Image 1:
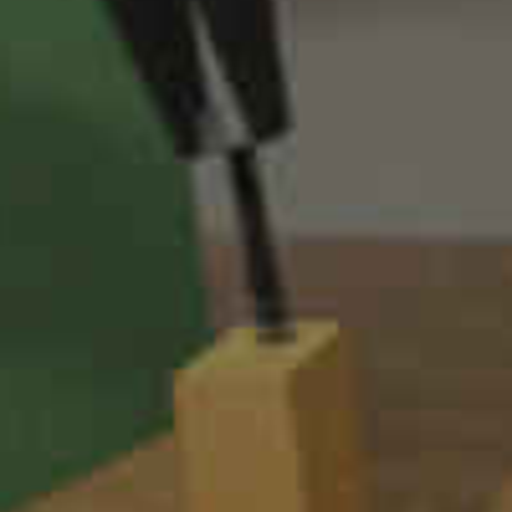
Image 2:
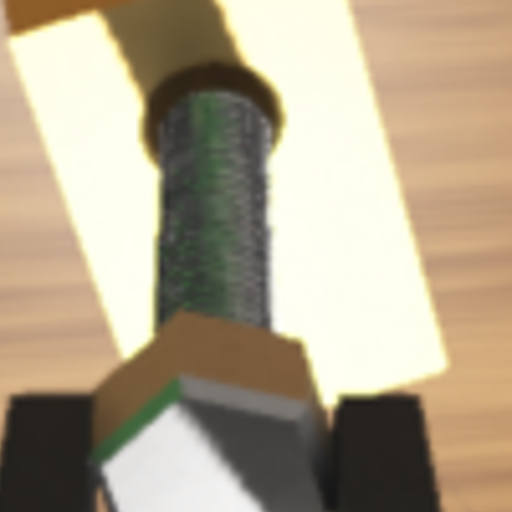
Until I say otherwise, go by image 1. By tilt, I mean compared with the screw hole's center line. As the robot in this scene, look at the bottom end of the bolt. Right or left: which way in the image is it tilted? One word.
right
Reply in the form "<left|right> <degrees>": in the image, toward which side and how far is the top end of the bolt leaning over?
left 4
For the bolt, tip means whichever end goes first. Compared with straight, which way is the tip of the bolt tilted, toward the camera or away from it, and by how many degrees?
Toward the camera, 9°
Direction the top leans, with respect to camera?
Away from the camera.
